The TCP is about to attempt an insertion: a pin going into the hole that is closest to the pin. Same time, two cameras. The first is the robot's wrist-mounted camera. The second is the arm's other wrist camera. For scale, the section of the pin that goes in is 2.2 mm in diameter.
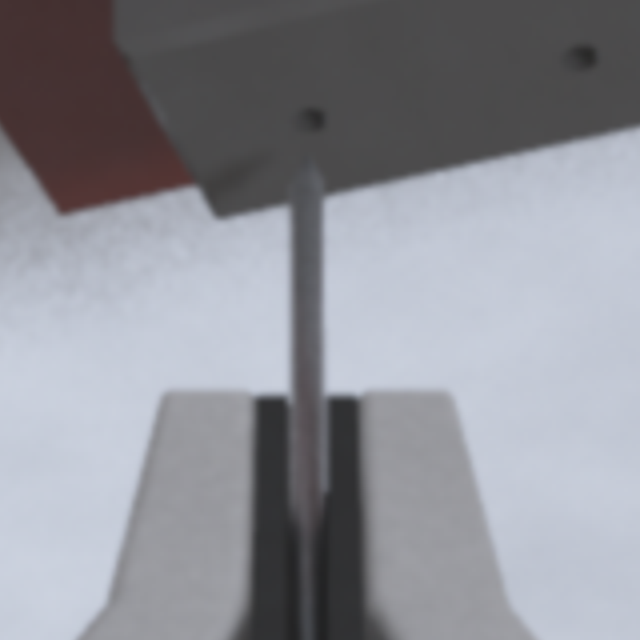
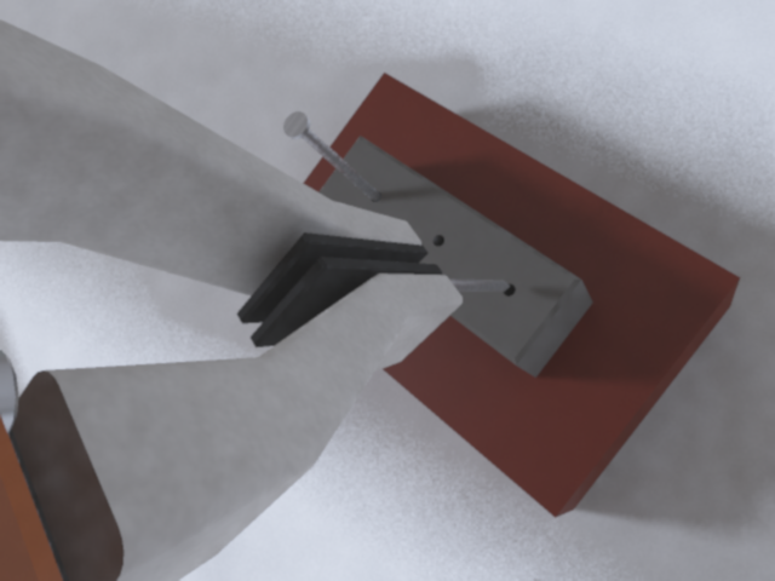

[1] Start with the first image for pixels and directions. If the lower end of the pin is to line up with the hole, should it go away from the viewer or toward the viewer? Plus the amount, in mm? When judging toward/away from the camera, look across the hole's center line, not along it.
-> 0.5 mm toward
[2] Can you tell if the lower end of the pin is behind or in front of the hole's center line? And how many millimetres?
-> 0.5 mm behind
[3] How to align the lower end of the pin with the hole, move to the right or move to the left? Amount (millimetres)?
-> 0.3 mm right
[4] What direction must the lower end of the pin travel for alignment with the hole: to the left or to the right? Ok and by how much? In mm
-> 0.3 mm right
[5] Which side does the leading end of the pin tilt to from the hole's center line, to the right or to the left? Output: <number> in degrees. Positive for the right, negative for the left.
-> 2.0
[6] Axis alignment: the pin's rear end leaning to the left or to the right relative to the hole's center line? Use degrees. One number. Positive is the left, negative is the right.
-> 2.0
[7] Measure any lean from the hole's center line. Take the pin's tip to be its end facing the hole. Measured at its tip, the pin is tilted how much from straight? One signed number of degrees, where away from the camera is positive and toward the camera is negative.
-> +17.9°
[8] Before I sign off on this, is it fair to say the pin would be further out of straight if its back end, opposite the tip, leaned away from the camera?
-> No
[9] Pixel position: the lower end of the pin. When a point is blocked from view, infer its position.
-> [307, 156]
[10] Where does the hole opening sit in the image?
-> [309, 120]
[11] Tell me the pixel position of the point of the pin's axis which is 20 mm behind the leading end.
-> [307, 348]
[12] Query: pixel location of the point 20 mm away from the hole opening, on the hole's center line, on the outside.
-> [325, 375]
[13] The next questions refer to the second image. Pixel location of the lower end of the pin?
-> [509, 286]
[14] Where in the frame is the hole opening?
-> [509, 289]
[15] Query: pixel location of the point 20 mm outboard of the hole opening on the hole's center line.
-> [482, 261]
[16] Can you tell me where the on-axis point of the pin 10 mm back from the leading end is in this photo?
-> [484, 285]
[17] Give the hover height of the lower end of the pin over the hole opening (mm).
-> 2.5
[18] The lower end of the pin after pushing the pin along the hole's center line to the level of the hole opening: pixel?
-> [512, 289]
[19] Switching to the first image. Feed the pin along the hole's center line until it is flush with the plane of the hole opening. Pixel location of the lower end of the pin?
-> [305, 126]
